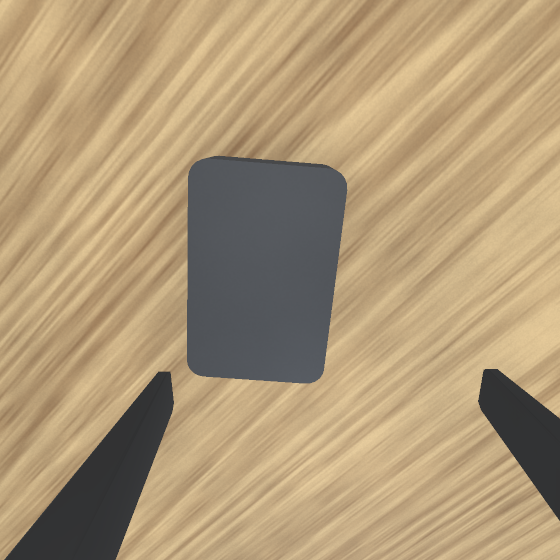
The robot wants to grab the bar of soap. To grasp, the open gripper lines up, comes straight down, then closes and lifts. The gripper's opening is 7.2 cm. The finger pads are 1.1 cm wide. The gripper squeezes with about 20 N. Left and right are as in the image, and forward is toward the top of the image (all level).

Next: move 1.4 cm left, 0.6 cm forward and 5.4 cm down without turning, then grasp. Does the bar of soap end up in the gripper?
Yes.

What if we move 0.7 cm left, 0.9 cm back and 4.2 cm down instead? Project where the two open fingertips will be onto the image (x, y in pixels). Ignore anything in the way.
(186, 339) and (399, 337)

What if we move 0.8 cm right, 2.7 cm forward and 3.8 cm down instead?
(224, 236) and (465, 234)

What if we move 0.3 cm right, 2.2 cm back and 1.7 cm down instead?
(205, 417) and (452, 416)

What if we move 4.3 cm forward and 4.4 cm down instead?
(195, 180) and (434, 177)

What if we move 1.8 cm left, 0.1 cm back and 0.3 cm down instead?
(102, 385) and (402, 383)

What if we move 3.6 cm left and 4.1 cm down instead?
(94, 315) and (312, 313)
